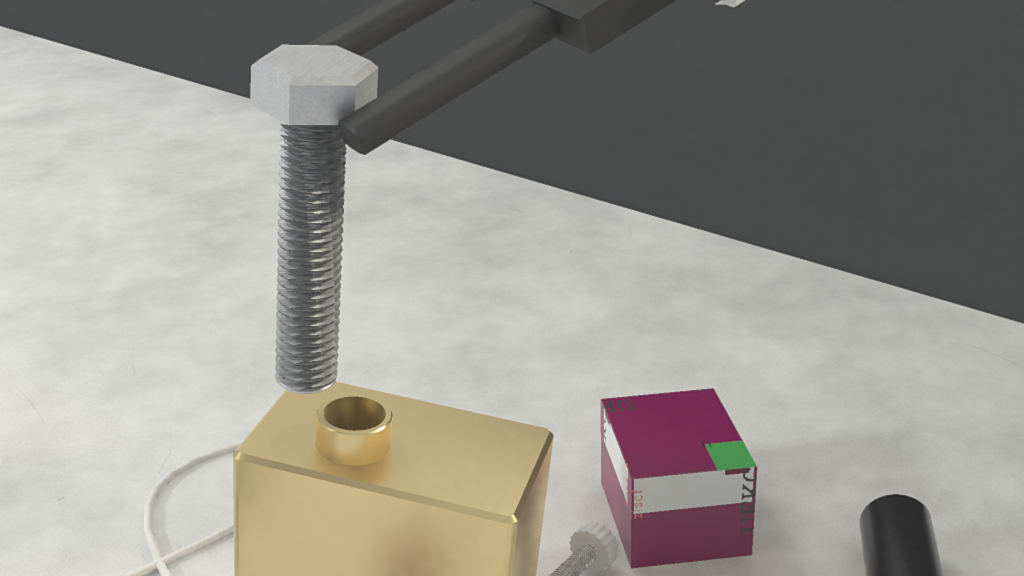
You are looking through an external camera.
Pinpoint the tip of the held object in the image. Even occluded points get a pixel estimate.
(306, 378)
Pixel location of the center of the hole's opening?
(354, 413)
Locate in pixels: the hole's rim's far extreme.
(354, 396)
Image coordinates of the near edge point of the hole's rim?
(354, 430)
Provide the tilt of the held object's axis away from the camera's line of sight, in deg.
57.7°
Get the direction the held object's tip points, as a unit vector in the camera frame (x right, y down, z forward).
[-0.10, 0.88, 0.46]
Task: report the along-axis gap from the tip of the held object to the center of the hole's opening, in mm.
10.6 mm
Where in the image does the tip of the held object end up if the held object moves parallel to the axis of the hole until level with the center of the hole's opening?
(305, 406)
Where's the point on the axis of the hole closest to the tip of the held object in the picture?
(355, 385)
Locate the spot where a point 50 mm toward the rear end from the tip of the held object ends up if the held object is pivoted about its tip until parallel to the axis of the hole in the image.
(309, 238)
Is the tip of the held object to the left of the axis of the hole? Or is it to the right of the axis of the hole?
left
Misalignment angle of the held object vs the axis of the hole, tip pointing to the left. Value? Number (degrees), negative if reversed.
0.5
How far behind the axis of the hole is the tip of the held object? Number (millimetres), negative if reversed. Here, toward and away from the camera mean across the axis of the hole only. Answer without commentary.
3.5
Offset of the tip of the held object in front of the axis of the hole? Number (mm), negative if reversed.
-3.5
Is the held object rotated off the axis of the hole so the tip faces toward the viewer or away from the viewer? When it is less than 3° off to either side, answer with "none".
none
